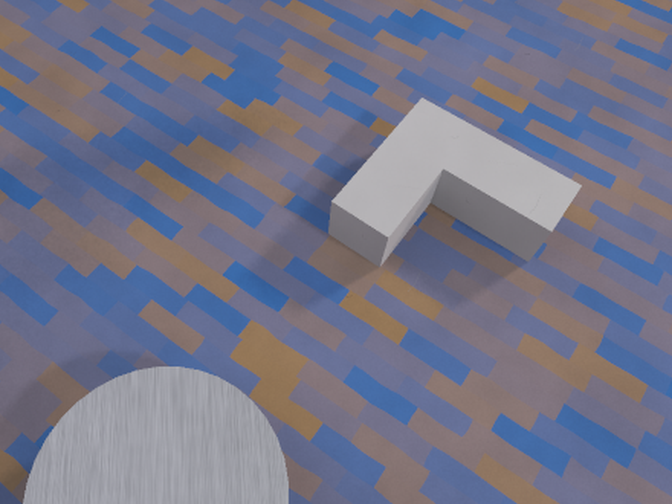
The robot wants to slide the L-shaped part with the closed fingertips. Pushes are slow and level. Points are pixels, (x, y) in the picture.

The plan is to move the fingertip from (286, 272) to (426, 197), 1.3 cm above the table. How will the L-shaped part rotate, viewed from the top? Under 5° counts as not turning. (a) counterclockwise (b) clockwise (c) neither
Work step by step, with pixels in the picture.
In the picture, it goes mostly right.
The center of mass is at (443, 186).
The push's line passes through the center of mass.
Pushing right, through the center of mass, slides it with almost no turn.
Answer: c
